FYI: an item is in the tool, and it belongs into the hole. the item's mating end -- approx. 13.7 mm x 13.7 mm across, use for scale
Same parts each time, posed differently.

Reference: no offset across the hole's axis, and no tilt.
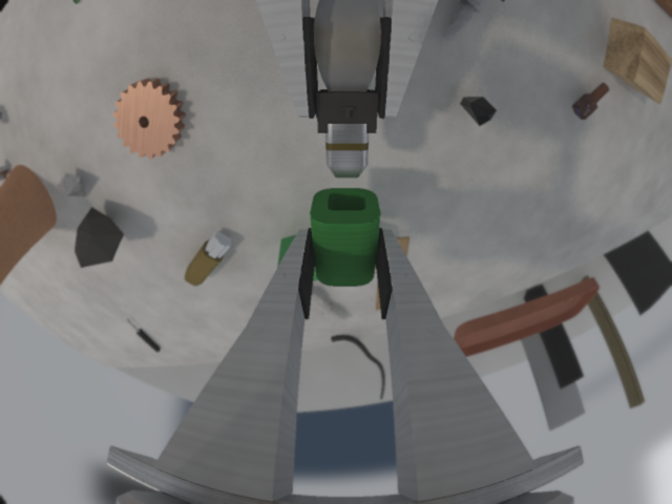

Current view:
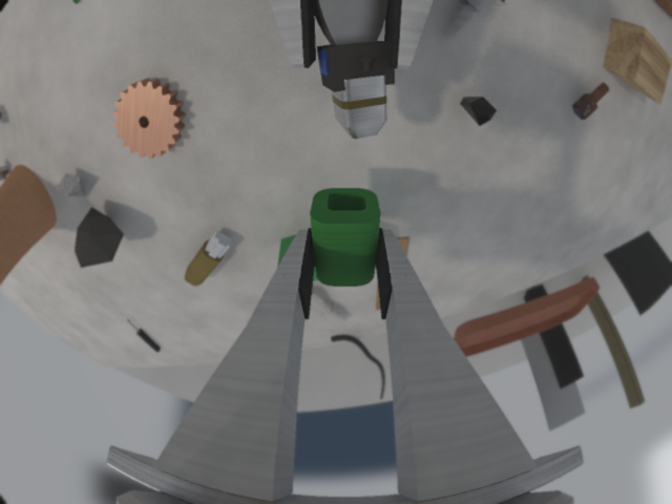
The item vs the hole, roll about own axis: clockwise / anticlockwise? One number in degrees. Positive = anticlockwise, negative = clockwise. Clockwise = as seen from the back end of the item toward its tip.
18

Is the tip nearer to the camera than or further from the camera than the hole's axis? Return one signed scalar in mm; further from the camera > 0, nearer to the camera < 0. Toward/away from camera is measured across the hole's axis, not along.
-2

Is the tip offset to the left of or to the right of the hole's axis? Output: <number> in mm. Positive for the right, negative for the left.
5

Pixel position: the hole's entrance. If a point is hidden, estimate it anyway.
(346, 200)

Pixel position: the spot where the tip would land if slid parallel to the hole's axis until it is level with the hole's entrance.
(359, 204)

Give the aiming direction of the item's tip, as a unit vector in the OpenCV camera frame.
[0.10, 0.66, 0.75]

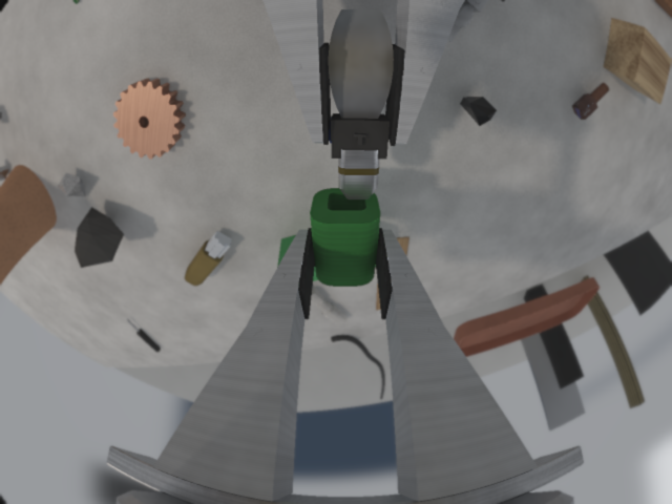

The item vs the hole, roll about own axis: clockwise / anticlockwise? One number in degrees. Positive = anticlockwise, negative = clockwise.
-1

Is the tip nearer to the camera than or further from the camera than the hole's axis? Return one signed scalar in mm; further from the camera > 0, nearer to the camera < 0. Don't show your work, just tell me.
1

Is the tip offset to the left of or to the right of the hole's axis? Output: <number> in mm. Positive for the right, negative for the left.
4

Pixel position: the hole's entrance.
(346, 200)

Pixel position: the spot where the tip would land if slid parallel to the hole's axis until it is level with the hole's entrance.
(357, 200)

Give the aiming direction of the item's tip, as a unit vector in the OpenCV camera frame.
[0.00, 0.76, 0.65]

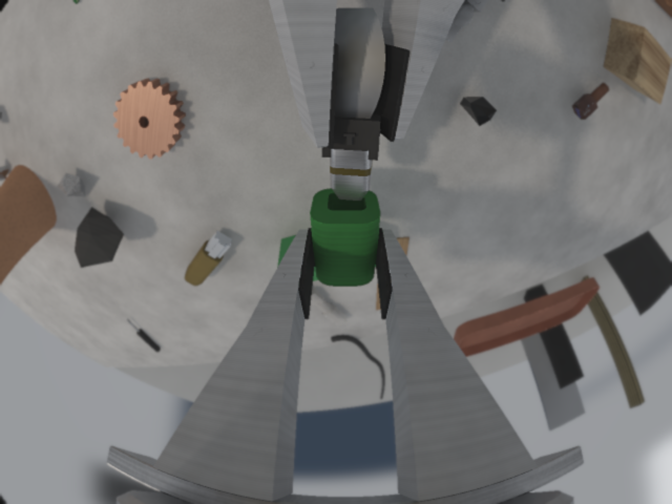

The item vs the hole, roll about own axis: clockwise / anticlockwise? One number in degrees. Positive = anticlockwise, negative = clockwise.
-8

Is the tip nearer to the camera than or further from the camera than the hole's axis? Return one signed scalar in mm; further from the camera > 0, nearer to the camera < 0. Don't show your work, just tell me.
0

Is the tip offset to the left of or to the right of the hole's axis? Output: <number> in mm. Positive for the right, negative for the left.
2

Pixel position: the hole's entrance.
(346, 200)

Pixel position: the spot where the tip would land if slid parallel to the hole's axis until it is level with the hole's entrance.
(351, 201)

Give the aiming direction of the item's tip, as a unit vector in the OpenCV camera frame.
[-0.01, 0.76, 0.65]

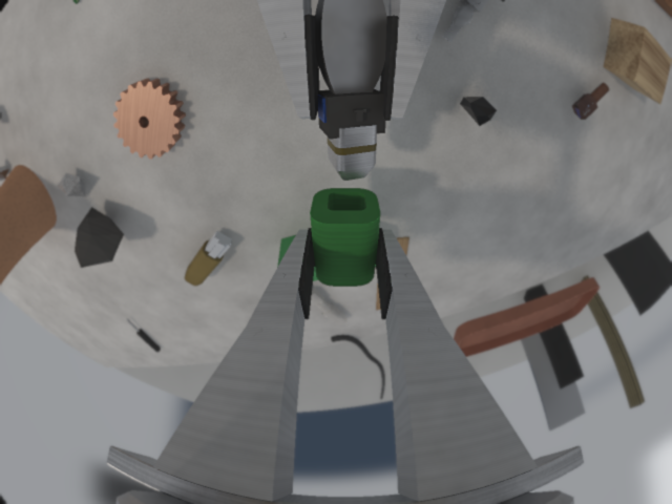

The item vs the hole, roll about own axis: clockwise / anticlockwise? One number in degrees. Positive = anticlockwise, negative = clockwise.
19

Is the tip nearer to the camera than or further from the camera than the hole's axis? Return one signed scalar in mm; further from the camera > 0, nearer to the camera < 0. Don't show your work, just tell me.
-1

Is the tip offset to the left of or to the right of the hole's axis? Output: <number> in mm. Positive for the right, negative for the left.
2

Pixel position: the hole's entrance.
(346, 200)

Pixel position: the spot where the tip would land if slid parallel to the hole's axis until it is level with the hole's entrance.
(350, 202)

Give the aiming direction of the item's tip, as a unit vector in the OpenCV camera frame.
[0.01, 0.70, 0.71]

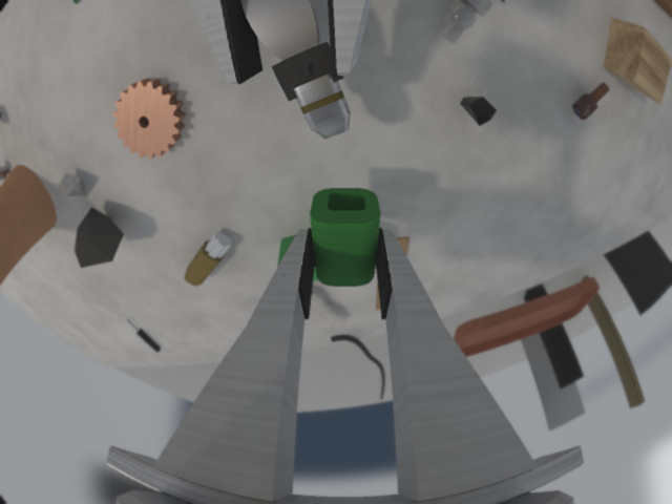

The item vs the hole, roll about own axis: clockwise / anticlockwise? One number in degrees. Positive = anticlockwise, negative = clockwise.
0

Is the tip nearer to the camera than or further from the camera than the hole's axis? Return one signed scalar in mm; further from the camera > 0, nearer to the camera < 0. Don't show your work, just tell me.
2

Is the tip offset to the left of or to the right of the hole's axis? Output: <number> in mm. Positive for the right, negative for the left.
-3

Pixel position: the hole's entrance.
(346, 200)

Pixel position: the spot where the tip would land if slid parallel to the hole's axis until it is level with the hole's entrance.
(337, 198)

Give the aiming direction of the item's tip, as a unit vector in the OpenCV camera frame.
[0.37, 0.72, 0.59]

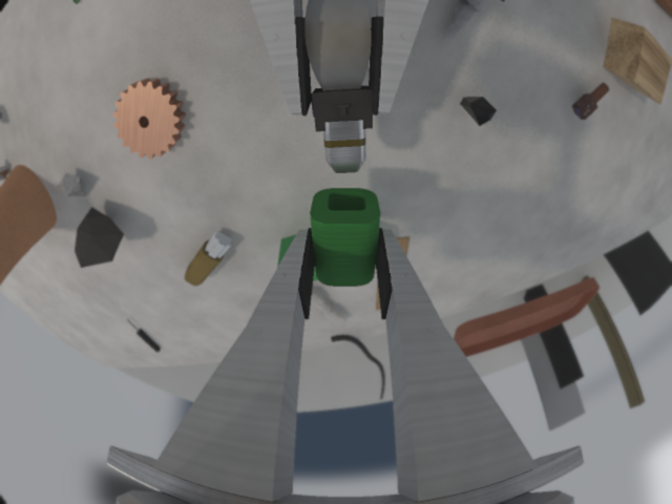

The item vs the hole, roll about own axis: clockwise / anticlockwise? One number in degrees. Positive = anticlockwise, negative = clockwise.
1

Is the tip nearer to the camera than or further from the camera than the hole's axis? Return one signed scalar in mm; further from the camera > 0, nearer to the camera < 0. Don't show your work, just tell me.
3

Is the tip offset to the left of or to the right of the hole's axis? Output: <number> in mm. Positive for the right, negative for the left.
0

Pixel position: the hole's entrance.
(346, 200)

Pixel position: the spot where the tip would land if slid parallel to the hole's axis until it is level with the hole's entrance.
(346, 196)

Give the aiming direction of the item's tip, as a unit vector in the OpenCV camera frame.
[0.05, 0.73, 0.68]

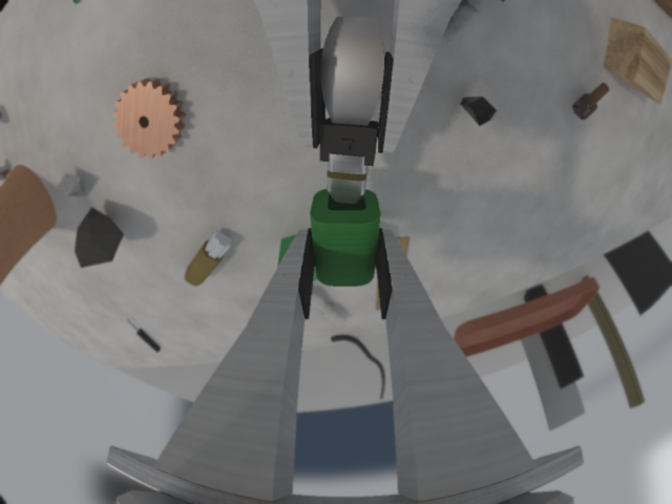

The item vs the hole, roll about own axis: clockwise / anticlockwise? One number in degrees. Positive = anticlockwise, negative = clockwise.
-9

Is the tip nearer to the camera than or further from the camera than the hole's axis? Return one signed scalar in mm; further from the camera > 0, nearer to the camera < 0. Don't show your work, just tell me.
2

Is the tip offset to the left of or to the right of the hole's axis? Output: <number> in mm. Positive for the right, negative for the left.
0

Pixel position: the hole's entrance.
(346, 200)

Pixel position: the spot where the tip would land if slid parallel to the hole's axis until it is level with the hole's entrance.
(346, 198)

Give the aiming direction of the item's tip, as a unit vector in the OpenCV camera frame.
[-0.04, 0.76, 0.65]
